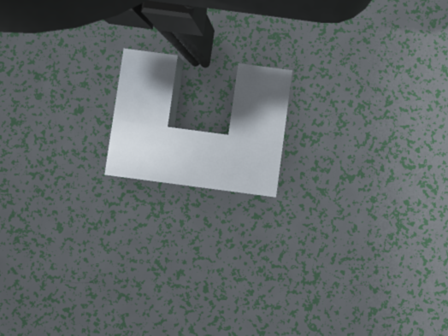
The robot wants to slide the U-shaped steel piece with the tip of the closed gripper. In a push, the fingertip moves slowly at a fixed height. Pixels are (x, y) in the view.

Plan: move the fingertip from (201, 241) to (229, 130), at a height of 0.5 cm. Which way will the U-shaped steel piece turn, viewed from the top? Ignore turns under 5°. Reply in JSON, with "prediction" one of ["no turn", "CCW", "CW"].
{"prediction": "CCW"}
